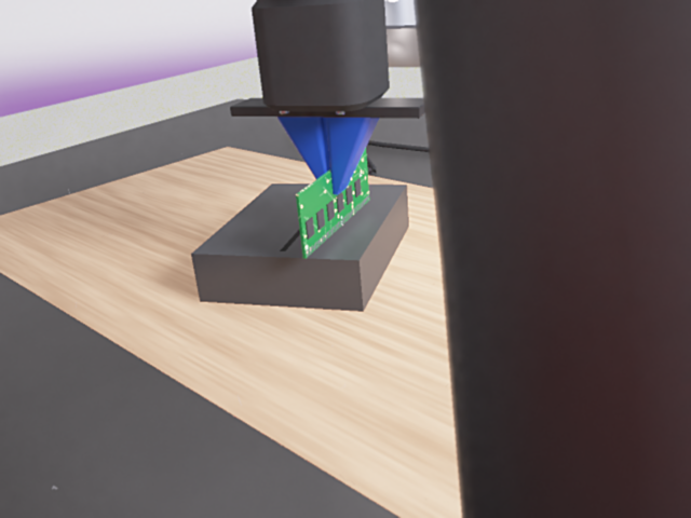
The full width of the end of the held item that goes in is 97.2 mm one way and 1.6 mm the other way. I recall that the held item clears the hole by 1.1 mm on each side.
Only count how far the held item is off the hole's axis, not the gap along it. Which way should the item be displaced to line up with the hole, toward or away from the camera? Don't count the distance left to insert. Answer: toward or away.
away

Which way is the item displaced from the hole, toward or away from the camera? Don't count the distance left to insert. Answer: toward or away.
toward

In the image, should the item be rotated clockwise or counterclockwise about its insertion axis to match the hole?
counterclockwise

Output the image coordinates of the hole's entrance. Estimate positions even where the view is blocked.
(309, 220)

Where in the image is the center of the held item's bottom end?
(339, 226)

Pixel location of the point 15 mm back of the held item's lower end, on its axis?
(337, 203)

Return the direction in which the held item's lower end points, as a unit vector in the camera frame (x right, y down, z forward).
[0.08, 0.91, 0.40]

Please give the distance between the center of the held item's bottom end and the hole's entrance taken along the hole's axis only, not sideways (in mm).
4.7

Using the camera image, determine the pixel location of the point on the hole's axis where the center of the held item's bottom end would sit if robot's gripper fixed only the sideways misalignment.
(308, 214)
